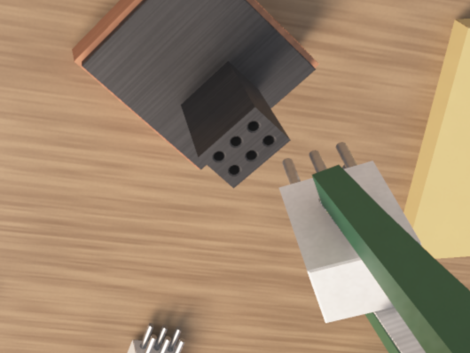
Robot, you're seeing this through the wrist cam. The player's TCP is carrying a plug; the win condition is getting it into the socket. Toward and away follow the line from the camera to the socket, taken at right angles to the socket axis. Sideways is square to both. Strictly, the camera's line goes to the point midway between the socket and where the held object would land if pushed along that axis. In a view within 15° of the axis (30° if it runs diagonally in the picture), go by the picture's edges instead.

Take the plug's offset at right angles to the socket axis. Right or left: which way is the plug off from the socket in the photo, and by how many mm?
Right, 11.2 mm

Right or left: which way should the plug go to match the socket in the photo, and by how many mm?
Left, 11.2 mm

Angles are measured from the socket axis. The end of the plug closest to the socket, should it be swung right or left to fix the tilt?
It should be swung left.

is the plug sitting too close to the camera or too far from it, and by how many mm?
too close to the camera, 0.6 mm

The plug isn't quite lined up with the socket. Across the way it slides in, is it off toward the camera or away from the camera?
toward

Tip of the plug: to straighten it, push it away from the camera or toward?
Away

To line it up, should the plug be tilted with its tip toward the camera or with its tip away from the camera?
Tilt it 2° with its tip away from the camera.

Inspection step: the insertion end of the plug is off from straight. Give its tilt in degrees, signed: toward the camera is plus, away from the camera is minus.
2°

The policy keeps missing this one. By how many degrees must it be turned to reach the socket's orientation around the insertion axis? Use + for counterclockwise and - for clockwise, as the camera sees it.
24°

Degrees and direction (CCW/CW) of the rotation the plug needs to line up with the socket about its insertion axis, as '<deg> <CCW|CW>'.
24 CCW

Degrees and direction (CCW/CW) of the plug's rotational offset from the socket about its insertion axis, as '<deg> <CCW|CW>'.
24 CW
